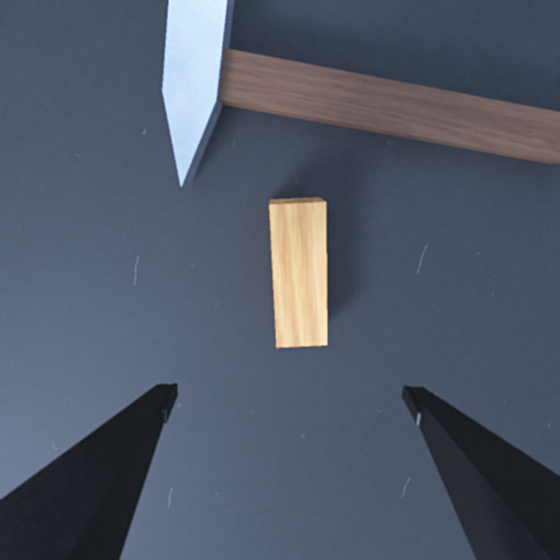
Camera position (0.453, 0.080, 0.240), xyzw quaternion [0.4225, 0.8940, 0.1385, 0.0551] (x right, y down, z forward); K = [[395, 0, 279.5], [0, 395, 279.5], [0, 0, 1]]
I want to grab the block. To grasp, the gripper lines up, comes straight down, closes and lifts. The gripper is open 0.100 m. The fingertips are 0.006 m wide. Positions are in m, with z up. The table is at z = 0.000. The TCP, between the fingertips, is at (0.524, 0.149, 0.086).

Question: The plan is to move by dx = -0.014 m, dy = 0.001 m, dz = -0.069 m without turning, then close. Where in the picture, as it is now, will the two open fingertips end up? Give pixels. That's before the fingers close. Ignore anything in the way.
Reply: (218, 310) and (383, 313)

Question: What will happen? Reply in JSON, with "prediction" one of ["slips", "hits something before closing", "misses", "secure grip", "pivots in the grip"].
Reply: {"prediction": "secure grip"}

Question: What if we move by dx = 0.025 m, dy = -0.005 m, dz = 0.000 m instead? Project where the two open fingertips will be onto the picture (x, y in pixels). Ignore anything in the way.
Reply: (136, 420) and (355, 422)

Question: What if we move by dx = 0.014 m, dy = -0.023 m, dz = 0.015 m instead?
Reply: (102, 400) and (349, 402)

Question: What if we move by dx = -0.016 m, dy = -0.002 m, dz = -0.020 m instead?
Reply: (203, 341) and (409, 343)

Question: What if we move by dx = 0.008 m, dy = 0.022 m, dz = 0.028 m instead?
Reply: (197, 471) and (449, 473)
